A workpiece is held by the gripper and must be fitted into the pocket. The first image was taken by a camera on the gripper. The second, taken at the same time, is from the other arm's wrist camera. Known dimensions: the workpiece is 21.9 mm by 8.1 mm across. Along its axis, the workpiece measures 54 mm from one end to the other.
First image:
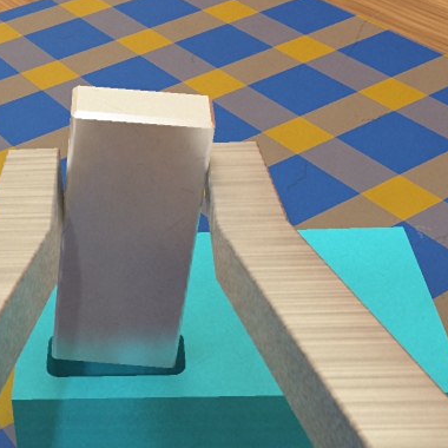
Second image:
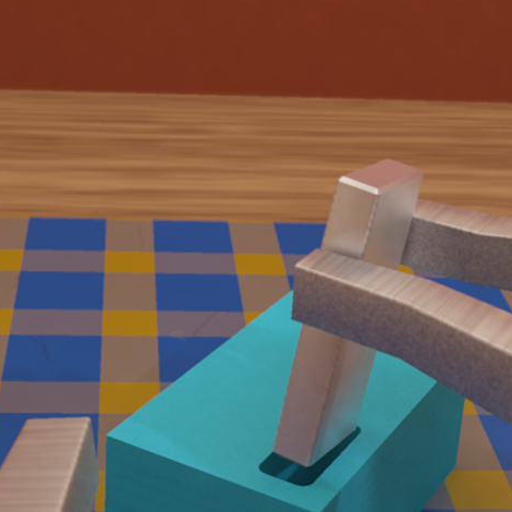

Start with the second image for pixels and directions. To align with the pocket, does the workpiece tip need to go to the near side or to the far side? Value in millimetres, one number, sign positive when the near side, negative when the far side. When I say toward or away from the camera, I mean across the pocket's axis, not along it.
-0.6
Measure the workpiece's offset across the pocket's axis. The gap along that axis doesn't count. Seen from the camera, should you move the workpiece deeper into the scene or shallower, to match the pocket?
Deeper
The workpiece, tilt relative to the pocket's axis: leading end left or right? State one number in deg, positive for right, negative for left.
-8
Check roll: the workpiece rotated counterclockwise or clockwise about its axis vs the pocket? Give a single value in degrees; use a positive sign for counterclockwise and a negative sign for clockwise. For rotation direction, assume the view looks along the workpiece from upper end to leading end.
0
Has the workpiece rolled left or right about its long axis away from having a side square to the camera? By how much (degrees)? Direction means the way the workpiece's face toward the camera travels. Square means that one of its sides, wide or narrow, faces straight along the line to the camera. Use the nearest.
19° left
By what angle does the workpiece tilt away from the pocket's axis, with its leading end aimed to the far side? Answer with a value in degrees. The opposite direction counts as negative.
-5
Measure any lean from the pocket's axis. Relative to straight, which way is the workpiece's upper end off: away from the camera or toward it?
Its upper end is off away from the camera.
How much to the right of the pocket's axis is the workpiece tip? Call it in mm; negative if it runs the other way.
0.4
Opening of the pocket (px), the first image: (115, 353)
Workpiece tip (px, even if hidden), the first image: (113, 348)
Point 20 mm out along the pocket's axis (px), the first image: (110, 264)
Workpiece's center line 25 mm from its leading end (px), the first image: (125, 244)
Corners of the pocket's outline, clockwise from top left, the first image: (49, 333), (183, 330), (186, 374), (45, 377)
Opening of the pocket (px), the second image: (311, 448)
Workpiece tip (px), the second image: (314, 441)
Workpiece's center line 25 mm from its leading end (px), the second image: (344, 322)
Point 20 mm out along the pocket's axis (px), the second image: (319, 355)
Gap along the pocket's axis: 1.8 mm
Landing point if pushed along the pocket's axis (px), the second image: (313, 450)
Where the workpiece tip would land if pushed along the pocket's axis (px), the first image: (113, 356)
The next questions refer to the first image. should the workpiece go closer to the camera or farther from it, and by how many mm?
farther from the camera, 0.6 mm
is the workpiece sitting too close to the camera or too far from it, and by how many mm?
too close to the camera, 0.6 mm
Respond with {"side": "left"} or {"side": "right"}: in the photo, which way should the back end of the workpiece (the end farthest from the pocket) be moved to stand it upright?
{"side": "left"}
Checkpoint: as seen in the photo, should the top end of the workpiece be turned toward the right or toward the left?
left
